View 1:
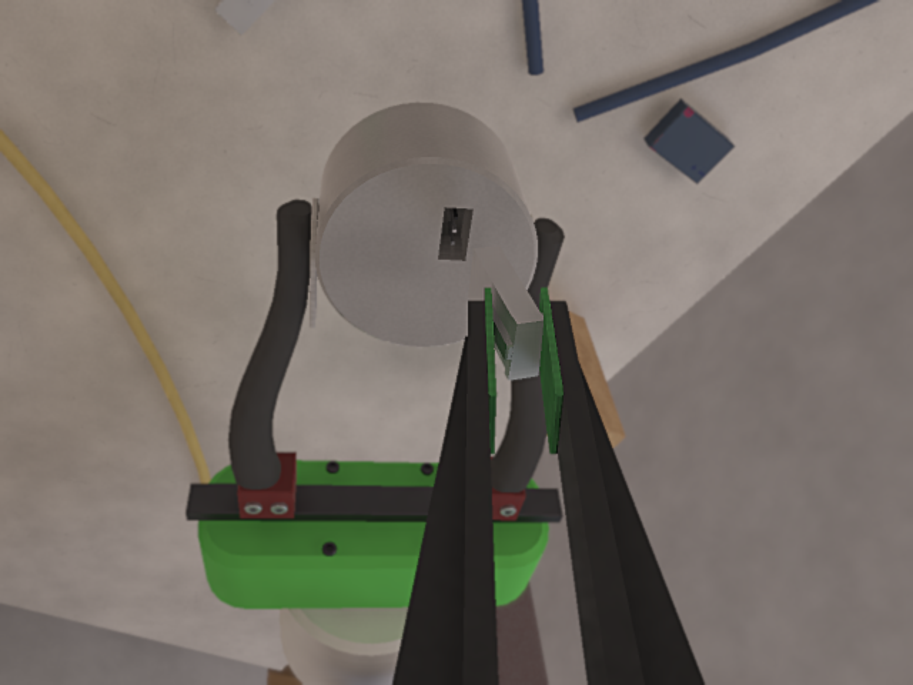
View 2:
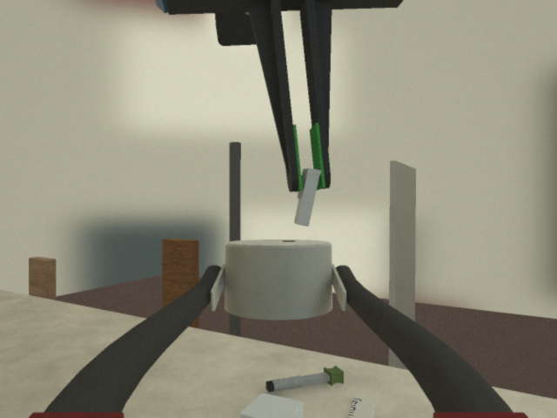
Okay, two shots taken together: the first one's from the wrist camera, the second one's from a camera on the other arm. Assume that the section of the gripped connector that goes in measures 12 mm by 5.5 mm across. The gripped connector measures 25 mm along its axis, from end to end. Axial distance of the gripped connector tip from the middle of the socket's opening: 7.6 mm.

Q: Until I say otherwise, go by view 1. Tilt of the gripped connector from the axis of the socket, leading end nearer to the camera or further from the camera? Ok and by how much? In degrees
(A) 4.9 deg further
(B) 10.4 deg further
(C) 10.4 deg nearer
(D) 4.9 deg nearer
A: D
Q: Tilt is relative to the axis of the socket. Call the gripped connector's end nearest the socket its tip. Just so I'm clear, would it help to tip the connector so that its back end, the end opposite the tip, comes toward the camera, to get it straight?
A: Yes
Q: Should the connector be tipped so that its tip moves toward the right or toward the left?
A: Its tip should move toward the right.
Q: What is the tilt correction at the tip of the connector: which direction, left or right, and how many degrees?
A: Right, 11.1°
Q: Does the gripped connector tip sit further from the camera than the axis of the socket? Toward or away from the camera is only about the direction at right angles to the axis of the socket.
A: Yes
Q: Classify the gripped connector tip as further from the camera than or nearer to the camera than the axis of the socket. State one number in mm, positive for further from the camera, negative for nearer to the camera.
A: 5.1
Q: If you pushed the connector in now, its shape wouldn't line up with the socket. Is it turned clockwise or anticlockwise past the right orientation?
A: It's turned anticlockwise past it.
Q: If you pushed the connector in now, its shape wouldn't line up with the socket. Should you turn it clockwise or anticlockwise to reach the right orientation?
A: Turn it clockwise.
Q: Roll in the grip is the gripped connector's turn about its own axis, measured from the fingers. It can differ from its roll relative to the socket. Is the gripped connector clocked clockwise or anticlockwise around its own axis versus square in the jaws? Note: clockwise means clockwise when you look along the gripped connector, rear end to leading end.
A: Clockwise
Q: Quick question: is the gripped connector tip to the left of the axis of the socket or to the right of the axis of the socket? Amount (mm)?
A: 4.1 mm right
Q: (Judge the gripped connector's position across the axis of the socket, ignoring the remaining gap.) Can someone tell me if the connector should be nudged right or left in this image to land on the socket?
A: It should be nudged left.
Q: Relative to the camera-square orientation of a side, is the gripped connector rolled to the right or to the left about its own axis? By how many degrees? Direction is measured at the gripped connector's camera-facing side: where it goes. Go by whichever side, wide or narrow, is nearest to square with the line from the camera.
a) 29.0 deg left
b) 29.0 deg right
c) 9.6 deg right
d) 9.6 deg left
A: b
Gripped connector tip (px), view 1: (483, 271)
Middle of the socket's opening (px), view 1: (455, 234)
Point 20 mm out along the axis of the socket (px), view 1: (465, 289)
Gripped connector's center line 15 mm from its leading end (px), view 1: (508, 315)
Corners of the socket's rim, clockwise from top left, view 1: (444, 207), (473, 209), (465, 260), (437, 259)
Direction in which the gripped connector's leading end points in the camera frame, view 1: [-0.30, -0.63, 0.71]
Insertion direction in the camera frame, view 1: [-0.10, -0.62, 0.78]
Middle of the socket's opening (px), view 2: (288, 241)
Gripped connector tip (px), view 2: (301, 224)
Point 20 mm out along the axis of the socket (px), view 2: (288, 198)
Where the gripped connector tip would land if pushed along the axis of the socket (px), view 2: (301, 241)
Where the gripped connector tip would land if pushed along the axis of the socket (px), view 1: (478, 251)
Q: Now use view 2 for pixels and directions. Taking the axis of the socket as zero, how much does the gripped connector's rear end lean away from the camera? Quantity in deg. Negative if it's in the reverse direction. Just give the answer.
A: -0.7
